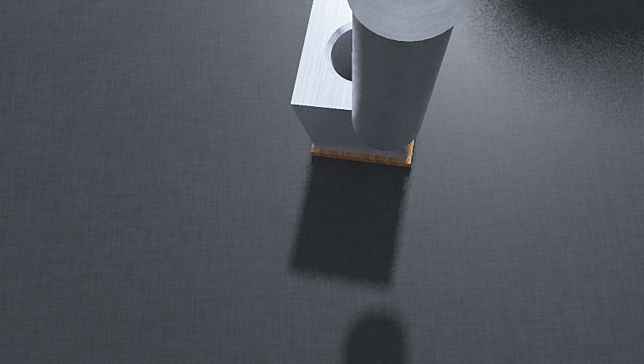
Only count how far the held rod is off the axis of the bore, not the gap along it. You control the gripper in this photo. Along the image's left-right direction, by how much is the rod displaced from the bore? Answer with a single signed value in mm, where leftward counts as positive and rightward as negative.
-4.1 mm
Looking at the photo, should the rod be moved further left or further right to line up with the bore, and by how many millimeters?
Further left, 4.1 mm
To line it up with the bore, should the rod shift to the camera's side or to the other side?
the other side
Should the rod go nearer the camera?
No
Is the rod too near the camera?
Yes
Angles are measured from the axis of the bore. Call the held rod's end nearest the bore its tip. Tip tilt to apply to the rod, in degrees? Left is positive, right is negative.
-8°
